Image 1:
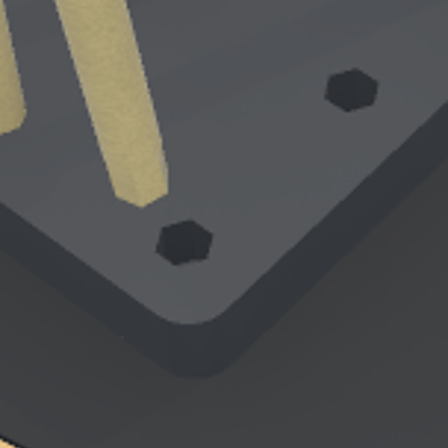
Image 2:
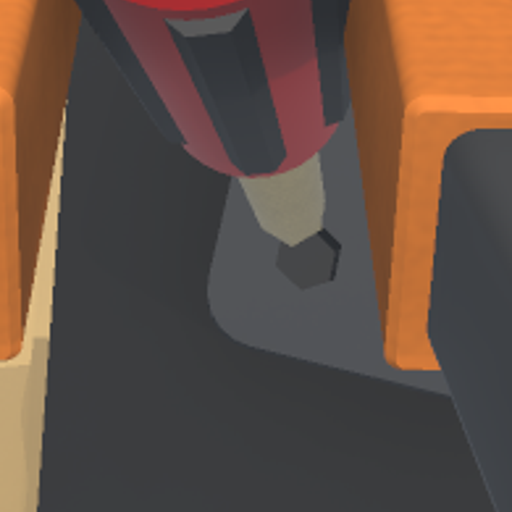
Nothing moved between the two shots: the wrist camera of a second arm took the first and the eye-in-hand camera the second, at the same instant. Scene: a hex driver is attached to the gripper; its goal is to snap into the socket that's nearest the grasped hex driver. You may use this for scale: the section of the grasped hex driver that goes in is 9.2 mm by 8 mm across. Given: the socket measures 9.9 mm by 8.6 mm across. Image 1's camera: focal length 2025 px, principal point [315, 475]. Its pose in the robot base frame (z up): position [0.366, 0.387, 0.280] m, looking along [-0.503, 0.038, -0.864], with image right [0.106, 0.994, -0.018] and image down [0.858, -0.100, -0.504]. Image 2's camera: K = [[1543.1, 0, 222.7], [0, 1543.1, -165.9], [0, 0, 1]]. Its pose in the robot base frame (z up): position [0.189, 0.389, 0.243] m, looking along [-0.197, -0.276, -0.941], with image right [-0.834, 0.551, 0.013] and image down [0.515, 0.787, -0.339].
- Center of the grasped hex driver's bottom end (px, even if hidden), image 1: [142, 184]
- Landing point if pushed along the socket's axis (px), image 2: [285, 224]
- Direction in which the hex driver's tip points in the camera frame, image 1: [0.08, 0.44, 0.89]
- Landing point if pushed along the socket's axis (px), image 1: [151, 247]
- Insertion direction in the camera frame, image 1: [0.02, 0.50, 0.86]
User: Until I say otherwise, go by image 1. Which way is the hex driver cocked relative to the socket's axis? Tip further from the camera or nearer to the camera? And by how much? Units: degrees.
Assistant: Further, 4 degrees
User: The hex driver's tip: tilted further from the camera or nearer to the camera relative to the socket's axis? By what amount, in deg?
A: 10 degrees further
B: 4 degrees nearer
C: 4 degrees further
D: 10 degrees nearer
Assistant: C
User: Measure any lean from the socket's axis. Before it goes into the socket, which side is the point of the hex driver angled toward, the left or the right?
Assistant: It's angled toward the right.
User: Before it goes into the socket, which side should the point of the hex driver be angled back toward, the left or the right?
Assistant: It should be angled back toward the left.
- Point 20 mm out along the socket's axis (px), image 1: [174, 164]
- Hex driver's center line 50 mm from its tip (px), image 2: [272, 146]
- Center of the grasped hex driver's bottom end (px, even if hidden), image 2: [292, 211]
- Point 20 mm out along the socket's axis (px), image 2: [318, 242]
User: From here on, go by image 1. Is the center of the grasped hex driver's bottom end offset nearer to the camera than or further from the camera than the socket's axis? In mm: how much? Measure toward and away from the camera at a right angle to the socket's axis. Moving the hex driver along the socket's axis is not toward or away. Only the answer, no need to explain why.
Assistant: Nearer, 0.1 mm
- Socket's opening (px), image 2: [308, 255]
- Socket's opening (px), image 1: [184, 243]
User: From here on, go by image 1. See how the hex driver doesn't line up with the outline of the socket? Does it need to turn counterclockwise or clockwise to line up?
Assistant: clockwise
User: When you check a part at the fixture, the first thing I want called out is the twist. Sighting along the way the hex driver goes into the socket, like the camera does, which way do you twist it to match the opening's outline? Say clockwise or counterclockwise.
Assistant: clockwise
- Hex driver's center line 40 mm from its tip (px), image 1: [95, 19]
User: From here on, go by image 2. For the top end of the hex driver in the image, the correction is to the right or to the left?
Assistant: right
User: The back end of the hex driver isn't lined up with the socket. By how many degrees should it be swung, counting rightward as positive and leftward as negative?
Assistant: +5°
